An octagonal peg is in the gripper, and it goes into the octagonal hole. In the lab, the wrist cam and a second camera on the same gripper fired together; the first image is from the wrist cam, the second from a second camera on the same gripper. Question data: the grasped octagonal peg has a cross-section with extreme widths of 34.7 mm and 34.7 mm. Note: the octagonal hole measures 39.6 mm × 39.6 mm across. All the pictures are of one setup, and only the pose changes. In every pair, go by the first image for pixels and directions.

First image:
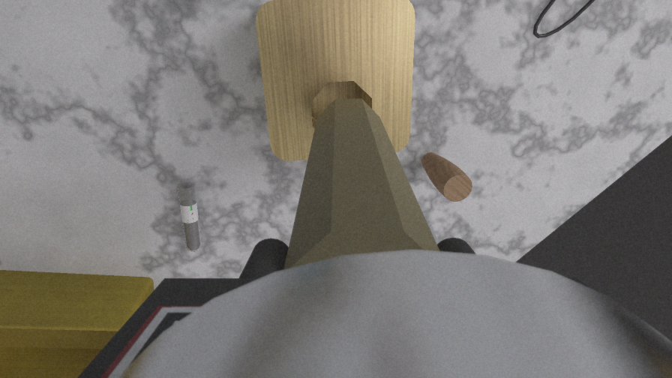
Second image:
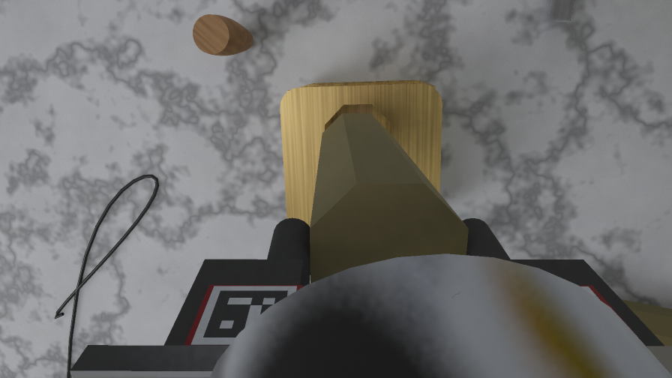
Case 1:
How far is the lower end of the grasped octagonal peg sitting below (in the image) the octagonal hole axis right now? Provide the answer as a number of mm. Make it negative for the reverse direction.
1.3

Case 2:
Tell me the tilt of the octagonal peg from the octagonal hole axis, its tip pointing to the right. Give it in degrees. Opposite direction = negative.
7
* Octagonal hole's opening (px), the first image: [342, 112]
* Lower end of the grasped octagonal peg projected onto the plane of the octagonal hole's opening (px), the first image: [340, 114]
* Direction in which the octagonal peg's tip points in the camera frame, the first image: [0.00, -0.41, 0.91]

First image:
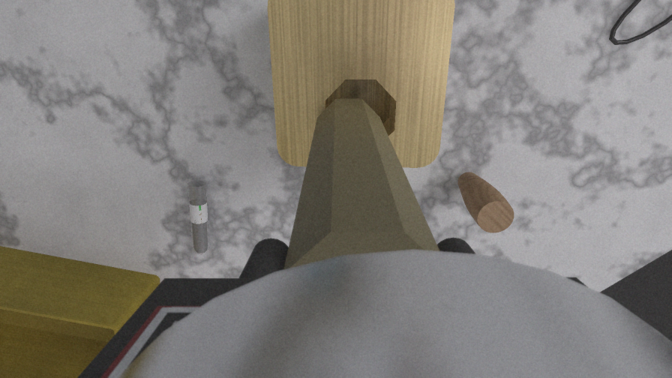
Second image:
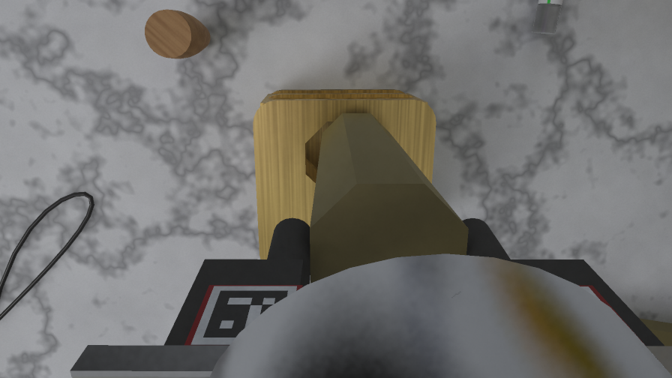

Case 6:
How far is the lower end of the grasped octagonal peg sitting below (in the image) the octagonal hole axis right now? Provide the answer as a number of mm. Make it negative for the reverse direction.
7.1

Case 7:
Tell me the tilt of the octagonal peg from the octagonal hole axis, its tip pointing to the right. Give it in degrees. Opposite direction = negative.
-3

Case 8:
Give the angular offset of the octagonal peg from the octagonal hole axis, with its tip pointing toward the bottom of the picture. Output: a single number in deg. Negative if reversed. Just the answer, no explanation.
-2
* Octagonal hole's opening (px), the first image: [360, 116]
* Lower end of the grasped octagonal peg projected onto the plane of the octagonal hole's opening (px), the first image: [348, 128]
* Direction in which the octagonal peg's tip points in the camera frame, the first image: [0.00, -0.41, 0.91]
